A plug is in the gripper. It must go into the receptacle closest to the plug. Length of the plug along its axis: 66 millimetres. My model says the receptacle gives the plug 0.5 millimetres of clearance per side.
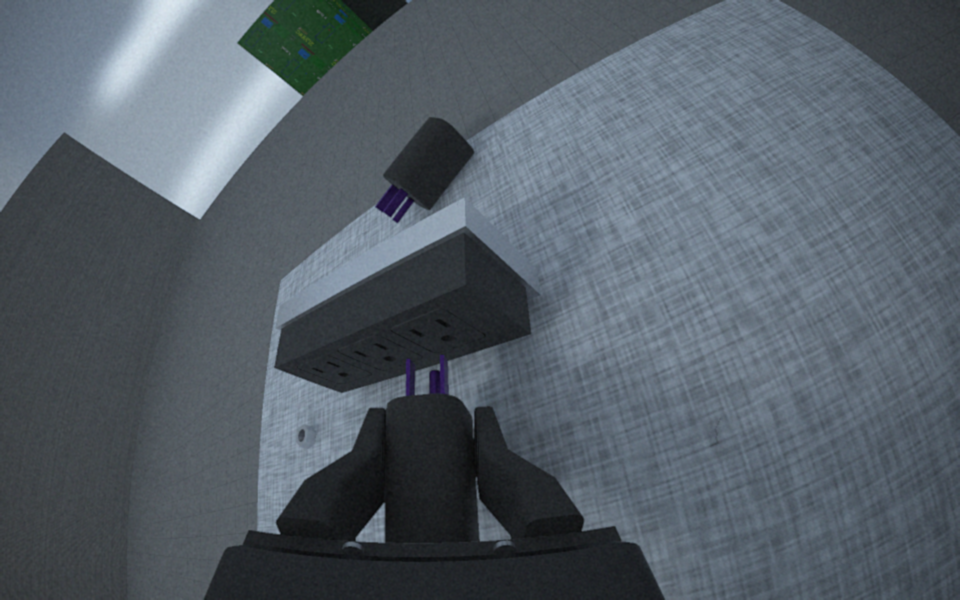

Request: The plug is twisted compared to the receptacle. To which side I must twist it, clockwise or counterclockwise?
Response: Counterclockwise

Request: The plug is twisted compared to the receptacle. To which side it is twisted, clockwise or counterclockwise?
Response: Clockwise

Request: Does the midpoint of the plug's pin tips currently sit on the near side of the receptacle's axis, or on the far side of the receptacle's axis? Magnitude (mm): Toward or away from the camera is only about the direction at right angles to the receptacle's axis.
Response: Far side, 3.8 mm

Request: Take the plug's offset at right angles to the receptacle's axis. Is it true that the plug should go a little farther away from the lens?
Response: No

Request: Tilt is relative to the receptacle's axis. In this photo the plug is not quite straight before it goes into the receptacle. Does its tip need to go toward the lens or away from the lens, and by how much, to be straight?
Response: Toward the lens, 2.5°

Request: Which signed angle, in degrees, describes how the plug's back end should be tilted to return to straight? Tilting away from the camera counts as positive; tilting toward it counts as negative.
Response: +2.5°

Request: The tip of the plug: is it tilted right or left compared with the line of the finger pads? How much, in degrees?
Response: 0.0°

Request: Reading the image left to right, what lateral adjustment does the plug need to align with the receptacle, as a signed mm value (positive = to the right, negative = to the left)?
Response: +2.8 mm

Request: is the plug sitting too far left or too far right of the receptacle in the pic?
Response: too far left

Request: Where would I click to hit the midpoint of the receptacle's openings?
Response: [438, 333]

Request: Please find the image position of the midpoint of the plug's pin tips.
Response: [431, 365]

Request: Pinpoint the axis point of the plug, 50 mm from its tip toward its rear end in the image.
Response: [433, 498]

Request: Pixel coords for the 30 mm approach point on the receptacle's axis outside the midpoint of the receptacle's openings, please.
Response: [438, 408]

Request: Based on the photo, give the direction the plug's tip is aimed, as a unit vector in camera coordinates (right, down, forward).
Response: [-0.06, -0.83, 0.56]

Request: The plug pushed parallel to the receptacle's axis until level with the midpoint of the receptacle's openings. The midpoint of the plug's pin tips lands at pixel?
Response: [431, 337]

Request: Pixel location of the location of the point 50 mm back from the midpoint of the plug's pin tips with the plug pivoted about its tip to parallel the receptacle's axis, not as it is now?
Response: [432, 499]

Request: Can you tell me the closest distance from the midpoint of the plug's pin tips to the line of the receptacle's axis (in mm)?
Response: 4.7 mm
